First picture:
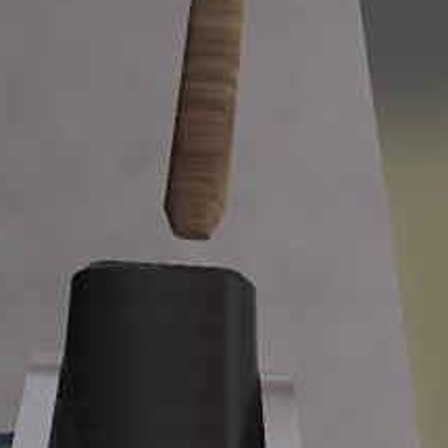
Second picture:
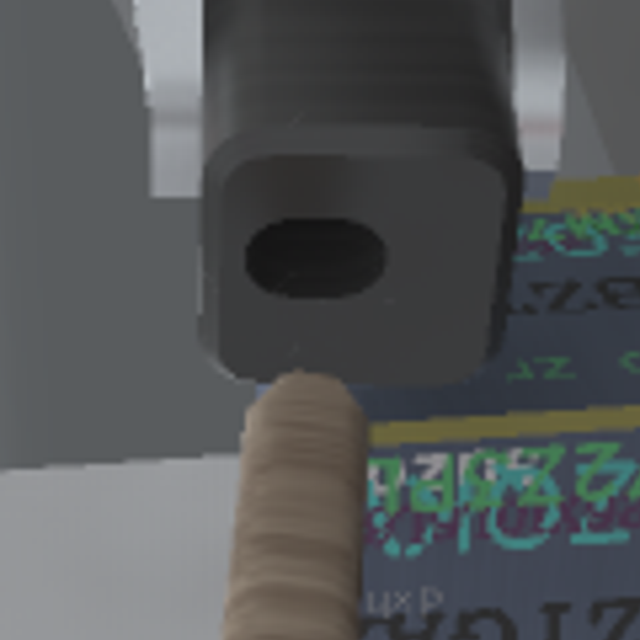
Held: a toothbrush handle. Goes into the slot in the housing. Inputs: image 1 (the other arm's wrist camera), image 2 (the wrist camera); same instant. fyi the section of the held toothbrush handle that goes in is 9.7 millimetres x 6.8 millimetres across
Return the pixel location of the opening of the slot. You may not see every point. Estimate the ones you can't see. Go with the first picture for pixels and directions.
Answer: (187, 294)
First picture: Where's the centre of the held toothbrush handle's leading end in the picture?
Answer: (191, 235)
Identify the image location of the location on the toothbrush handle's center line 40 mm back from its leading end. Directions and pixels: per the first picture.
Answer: (216, 16)
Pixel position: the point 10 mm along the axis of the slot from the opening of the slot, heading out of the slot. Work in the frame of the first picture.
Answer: (188, 228)
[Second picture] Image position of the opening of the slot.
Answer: (315, 258)
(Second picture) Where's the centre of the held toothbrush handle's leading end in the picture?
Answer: (310, 393)
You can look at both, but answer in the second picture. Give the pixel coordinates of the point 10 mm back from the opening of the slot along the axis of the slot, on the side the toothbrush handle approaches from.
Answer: (319, 344)
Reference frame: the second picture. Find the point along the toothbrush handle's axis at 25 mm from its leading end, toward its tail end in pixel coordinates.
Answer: (291, 621)
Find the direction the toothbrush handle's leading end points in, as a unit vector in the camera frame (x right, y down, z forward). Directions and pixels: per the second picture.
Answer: [0.13, -0.64, 0.76]
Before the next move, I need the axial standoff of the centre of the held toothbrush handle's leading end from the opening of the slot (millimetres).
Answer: 10.8 mm
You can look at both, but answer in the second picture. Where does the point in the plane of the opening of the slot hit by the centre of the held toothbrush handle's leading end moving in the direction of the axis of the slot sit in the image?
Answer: (306, 299)
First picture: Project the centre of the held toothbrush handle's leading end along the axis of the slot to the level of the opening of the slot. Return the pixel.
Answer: (189, 305)
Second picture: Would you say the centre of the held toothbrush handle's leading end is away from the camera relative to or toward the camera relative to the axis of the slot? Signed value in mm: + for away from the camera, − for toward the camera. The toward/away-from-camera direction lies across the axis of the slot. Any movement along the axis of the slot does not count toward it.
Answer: 4.4
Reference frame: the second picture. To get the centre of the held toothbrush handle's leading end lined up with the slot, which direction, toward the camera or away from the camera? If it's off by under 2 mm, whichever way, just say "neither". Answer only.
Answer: toward
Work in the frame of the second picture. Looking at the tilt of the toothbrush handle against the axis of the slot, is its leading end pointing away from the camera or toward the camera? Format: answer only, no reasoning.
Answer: away
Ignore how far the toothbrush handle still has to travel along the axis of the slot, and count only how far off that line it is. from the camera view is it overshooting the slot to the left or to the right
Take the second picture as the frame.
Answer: to the left
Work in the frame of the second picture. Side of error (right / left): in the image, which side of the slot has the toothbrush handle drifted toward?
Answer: Left
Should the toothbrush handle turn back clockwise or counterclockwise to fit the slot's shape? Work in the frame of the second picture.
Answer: counterclockwise
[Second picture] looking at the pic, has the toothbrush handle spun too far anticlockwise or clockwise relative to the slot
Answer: clockwise
